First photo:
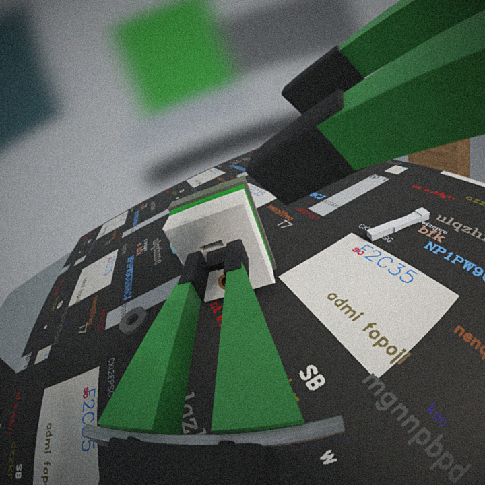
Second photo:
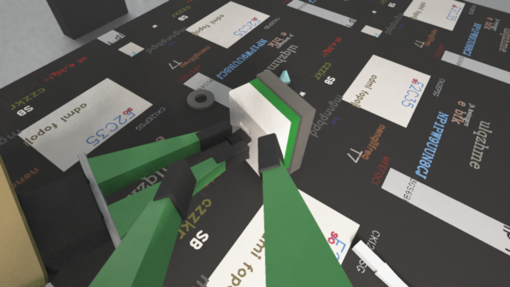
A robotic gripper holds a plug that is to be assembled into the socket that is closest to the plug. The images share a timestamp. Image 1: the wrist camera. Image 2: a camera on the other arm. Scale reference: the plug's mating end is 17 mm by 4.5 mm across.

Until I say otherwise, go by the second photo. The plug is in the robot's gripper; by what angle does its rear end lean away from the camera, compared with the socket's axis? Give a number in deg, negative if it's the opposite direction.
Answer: 3.2
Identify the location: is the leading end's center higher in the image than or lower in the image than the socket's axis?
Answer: Lower
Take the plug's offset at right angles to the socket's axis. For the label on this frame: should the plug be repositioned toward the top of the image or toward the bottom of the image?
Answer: Top
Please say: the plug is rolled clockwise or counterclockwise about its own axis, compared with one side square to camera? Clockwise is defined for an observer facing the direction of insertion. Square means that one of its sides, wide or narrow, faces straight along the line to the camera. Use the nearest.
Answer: Counterclockwise
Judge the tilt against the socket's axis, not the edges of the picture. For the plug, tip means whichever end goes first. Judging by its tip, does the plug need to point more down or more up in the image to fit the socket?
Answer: down
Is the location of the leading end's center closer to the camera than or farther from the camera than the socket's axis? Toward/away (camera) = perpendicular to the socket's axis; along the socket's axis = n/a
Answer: Farther
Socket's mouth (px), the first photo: (211, 246)
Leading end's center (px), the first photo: (218, 250)
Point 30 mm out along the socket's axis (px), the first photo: (208, 270)
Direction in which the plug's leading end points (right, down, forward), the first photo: [-0.11, -0.58, 0.81]
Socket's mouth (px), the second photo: (245, 128)
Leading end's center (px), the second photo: (246, 134)
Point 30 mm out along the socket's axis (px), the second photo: (218, 142)
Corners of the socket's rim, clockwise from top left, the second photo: (239, 121), (250, 132), (250, 136), (239, 124)
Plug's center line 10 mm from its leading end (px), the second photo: (238, 139)
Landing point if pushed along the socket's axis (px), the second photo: (246, 134)
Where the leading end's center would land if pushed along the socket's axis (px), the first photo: (218, 250)
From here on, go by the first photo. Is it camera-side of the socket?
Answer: No.
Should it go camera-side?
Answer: Yes.
